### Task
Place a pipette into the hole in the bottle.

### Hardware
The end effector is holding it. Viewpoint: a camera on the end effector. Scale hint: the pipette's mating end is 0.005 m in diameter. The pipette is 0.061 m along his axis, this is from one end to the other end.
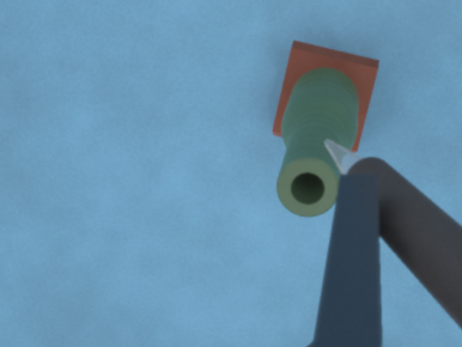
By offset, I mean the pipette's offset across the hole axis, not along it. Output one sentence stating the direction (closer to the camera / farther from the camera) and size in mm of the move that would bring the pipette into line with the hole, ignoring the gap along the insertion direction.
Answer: Move it 12.1 mm farther from the camera.
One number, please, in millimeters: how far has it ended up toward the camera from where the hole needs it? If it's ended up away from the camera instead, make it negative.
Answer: +12.1 mm
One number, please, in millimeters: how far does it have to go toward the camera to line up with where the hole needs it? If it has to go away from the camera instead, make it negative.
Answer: -12.1 mm
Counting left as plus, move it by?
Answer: 1.9 mm
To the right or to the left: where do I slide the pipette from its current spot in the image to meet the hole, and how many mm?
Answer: To the left, 1.9 mm
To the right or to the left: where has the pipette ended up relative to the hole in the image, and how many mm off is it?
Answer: To the right, 1.9 mm
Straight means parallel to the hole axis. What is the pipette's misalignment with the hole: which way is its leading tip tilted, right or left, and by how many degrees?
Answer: Left, 19 degrees
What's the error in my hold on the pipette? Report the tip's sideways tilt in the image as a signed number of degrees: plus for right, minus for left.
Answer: -19°
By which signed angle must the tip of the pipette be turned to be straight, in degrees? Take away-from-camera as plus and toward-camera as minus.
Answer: -7°
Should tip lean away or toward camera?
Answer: toward
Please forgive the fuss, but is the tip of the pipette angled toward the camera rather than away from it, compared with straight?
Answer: No
